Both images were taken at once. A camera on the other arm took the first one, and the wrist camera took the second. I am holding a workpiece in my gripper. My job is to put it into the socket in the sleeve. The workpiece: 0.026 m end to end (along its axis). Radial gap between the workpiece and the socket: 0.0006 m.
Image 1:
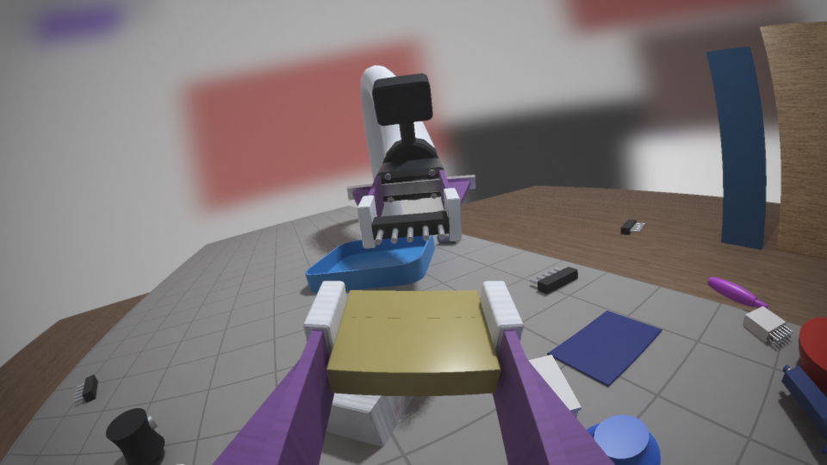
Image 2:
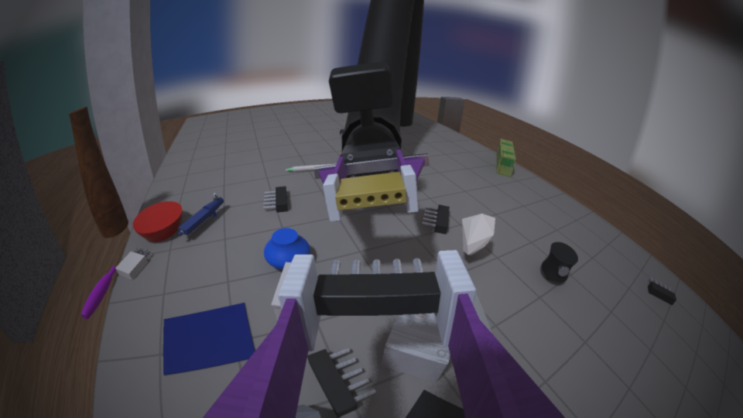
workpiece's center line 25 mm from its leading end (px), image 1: (410, 221)
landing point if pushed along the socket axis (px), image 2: (374, 206)
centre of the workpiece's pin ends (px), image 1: (409, 239)

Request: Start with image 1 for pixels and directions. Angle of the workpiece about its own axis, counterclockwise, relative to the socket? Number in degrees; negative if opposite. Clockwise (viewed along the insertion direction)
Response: -5
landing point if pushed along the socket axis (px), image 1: (408, 312)
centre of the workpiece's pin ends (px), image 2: (376, 262)
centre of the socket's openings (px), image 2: (371, 199)
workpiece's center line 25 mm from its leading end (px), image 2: (377, 304)

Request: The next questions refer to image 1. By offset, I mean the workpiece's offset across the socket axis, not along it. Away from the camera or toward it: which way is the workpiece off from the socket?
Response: away

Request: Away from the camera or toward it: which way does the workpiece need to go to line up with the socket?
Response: toward
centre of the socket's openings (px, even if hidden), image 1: (413, 301)
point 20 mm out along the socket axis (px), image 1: (413, 271)
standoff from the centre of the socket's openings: 59.5 mm
